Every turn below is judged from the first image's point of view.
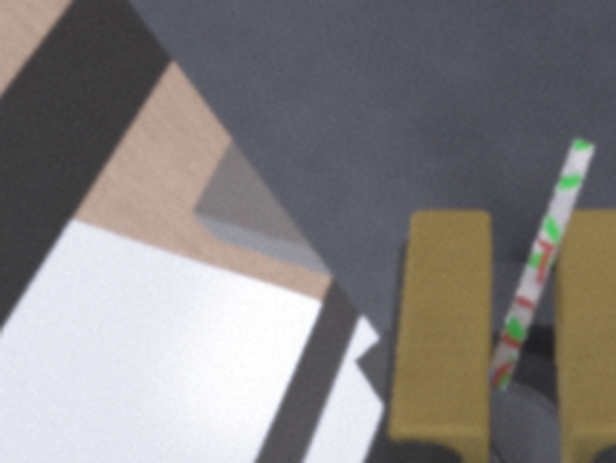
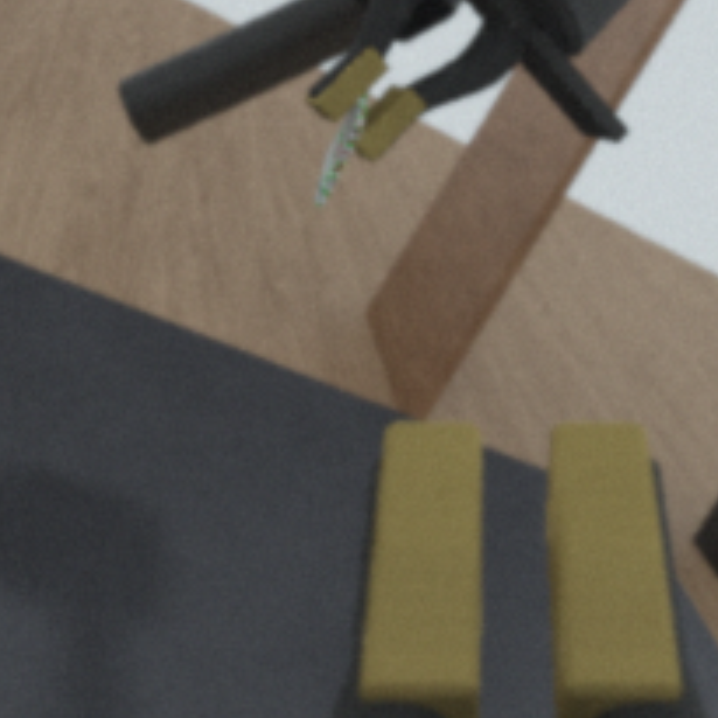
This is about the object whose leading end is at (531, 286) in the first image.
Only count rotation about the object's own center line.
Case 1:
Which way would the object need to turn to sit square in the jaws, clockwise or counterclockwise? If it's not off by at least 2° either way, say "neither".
Counterclockwise
